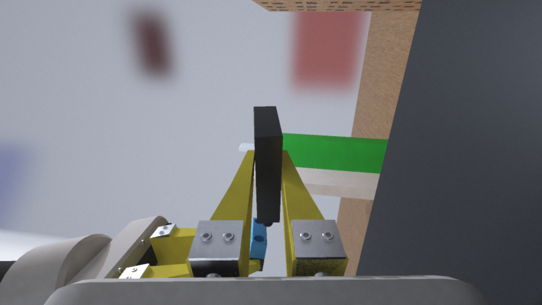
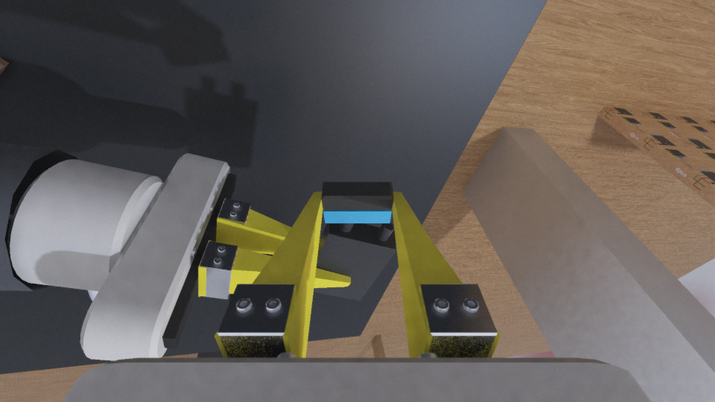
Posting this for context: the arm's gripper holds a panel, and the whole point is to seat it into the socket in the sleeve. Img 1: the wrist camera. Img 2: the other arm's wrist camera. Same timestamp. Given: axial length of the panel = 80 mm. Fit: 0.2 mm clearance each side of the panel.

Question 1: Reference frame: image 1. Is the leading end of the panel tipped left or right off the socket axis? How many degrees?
Right, 7 degrees

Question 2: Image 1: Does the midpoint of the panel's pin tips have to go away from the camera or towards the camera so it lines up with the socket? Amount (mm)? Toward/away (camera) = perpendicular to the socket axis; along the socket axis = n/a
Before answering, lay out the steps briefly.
Image 1: leading end at (266, 211), socket at (259, 229)
Image 2: leading end at (369, 220), socket at (357, 215)
Let g be the gap along the axis, d the offset away from image 1's camera, and s the offset to the right in image 1
s ≈ 3.2 mm
In image 1 it looks 14.5 mm out along the axis: 0.86 g + 0.51 d = 14.5
In image 2 it looks 7.4 mm across the axis (right is positive): 1.0 d - 0.1 s = 7.4
Solving: g = 12.3 mm, d = 7.7 mm
Final answer: Towards, 7.7 mm

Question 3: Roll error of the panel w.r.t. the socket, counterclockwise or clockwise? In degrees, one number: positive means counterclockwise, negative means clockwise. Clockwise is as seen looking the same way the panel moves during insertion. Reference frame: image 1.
3

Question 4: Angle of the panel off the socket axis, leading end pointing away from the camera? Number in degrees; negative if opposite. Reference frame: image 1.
20

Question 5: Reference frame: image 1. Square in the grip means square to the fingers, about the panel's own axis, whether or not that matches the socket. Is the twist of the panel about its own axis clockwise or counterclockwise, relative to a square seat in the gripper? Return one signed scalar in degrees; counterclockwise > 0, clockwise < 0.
3
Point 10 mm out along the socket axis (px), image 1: (261, 217)
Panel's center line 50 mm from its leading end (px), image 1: (266, 159)
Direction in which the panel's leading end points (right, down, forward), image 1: [-0.01, 0.84, 0.54]
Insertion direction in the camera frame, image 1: [-0.16, 0.96, 0.22]
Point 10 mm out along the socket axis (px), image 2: (357, 224)
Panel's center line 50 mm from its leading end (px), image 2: (344, 265)
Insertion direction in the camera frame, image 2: [0.00, -0.58, -0.81]
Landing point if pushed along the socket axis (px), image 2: (370, 209)
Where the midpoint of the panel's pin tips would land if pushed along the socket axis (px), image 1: (264, 225)
